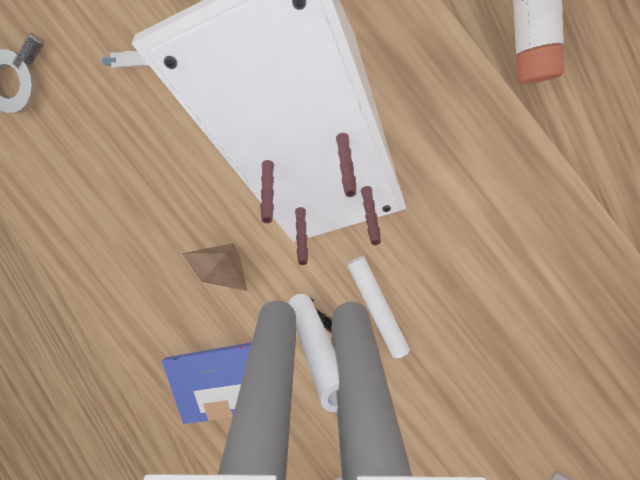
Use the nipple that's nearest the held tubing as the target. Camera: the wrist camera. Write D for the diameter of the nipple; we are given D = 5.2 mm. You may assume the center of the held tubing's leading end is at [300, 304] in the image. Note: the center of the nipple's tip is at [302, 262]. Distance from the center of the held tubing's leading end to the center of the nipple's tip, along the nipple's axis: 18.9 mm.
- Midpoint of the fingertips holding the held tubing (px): [313, 325]
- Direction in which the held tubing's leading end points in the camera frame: [-0.24, -0.33, 0.92]
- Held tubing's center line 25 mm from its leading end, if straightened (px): [302, 367]
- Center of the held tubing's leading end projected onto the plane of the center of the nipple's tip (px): [298, 263]
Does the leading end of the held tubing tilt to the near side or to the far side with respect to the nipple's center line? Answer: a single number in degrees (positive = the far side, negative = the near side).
34
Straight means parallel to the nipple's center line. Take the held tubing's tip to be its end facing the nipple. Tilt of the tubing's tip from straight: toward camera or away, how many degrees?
Away, 34°
